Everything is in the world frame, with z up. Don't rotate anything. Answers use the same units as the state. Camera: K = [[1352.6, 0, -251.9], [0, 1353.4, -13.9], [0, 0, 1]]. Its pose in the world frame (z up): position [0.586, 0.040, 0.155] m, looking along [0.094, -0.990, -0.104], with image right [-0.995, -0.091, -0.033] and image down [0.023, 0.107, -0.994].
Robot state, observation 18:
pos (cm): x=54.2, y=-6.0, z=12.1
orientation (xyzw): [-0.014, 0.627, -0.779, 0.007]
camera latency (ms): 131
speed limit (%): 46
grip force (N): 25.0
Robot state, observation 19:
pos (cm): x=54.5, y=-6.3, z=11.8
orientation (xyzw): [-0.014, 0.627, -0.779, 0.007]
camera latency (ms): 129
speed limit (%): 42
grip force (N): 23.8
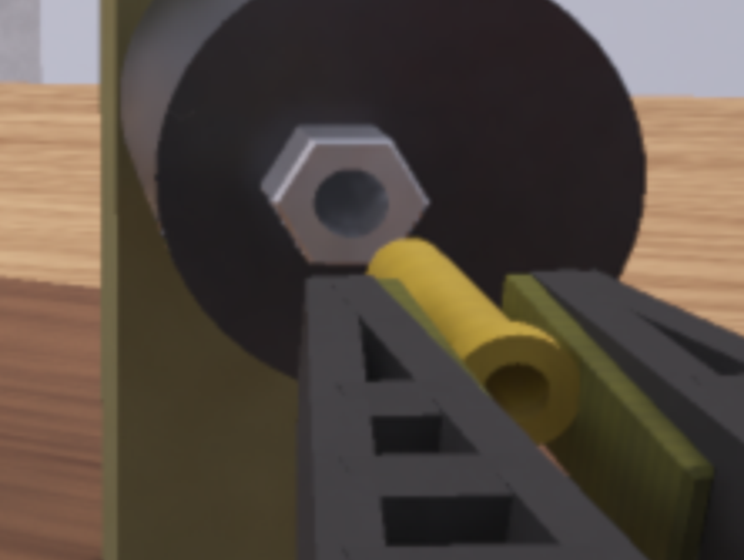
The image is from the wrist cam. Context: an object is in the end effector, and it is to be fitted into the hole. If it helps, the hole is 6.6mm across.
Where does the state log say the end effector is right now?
x=54.5, y=-6.3, z=11.8

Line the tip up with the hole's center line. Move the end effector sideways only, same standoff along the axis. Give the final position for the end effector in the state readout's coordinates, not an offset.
x=54.5, y=-6.3, z=11.9

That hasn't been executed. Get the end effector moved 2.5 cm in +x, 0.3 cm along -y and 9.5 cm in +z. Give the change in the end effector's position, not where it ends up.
x=2.5, y=-0.3, z=9.5
